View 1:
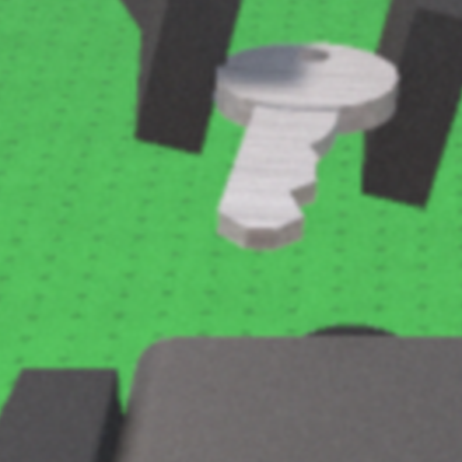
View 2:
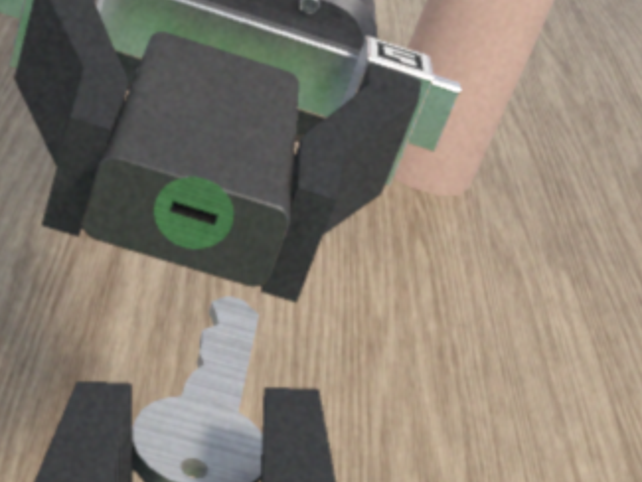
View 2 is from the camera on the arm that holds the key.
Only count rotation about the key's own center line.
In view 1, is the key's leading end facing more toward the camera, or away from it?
toward
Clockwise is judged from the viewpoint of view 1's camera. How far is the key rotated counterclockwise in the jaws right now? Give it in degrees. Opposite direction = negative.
13.0
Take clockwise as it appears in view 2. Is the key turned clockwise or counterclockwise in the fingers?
clockwise
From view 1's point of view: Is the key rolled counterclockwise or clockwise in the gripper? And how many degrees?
counterclockwise, 13.0°
